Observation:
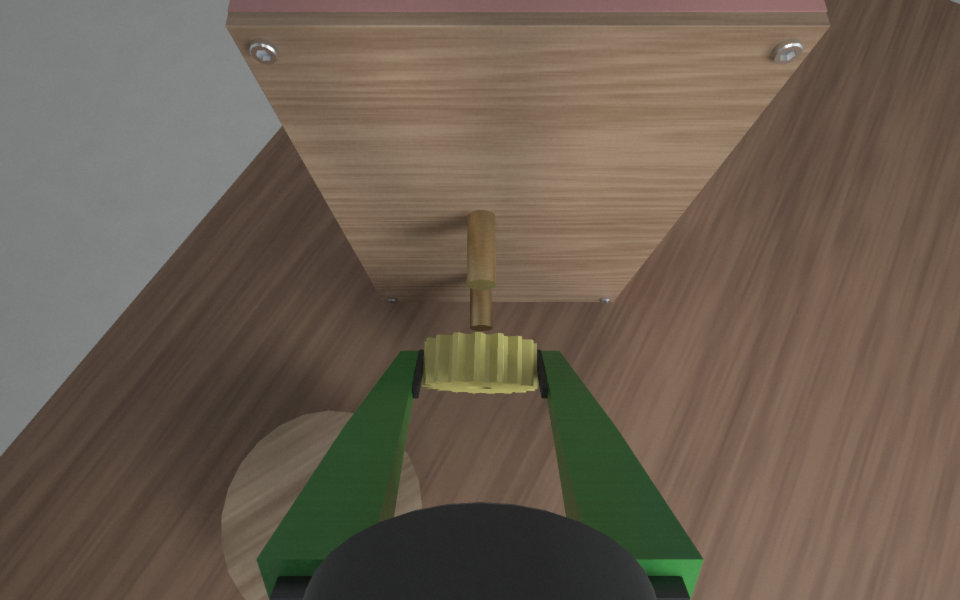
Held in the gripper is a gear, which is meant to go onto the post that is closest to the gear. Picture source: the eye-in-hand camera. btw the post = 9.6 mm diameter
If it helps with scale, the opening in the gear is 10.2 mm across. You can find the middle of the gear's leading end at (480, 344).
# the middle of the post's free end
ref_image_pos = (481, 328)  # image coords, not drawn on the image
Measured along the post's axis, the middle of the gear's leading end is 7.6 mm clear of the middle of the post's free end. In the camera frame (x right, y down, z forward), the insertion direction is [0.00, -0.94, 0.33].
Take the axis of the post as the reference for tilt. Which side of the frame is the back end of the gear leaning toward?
Left
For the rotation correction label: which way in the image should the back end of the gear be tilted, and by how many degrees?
Right, 2°
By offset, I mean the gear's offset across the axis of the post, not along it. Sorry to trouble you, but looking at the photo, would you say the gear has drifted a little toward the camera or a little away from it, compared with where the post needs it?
toward
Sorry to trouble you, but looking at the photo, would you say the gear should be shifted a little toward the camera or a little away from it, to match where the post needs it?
away
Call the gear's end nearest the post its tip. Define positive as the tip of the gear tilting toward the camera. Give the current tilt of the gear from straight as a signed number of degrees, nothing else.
3
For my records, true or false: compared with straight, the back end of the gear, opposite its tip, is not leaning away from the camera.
False
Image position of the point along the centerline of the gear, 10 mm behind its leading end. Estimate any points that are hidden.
(480, 368)
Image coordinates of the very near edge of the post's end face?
(481, 325)
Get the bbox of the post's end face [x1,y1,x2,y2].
[469, 325, 492, 331]
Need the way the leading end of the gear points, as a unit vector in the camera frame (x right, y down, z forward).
[0.03, -0.96, 0.28]
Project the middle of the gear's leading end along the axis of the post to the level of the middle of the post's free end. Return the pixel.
(480, 326)
